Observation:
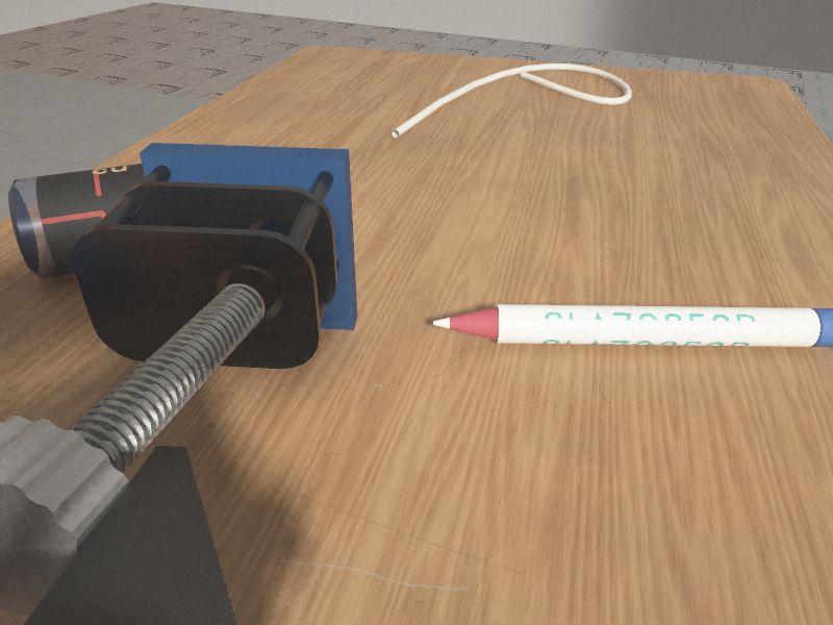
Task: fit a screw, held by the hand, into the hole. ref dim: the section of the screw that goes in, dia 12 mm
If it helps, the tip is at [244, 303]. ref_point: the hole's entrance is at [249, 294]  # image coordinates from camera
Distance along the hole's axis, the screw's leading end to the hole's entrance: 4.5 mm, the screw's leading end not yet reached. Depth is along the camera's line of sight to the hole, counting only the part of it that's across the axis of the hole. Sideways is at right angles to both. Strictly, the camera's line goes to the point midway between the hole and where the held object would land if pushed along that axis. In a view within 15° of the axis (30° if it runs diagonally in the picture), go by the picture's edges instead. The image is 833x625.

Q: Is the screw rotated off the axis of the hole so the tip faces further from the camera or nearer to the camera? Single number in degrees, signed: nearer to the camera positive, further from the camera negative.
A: -3.0
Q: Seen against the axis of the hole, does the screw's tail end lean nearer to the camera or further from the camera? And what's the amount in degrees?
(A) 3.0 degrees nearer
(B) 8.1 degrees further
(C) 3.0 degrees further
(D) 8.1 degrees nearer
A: A
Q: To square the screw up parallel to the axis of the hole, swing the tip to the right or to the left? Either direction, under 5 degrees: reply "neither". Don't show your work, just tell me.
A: left
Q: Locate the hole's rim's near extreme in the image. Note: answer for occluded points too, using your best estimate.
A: [259, 275]
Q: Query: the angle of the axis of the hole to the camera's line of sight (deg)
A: 37.4 degrees
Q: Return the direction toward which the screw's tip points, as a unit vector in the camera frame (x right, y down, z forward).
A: [0.20, -0.44, 0.88]
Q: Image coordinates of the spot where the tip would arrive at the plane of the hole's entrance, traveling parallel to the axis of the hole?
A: [249, 294]
